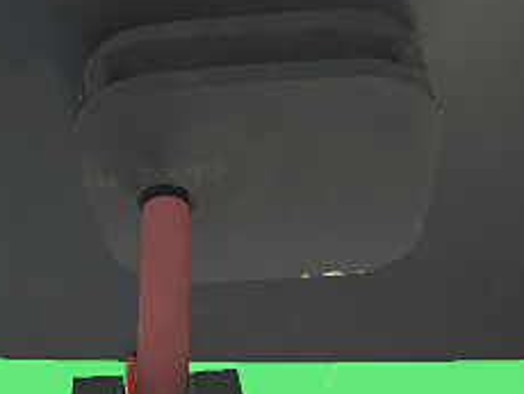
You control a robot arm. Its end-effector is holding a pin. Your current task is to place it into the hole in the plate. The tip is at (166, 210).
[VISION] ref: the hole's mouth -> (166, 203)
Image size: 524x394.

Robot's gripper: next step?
It's lined up and straight, so guide it straight in.
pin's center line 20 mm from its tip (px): (164, 297)
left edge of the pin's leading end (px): (143, 209)
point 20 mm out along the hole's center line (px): (164, 289)
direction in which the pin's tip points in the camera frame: [0.00, -0.86, 0.51]
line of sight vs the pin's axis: 53 deg
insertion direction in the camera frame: [0.00, -0.86, 0.50]
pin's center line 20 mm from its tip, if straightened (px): (164, 297)
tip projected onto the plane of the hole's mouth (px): (166, 203)
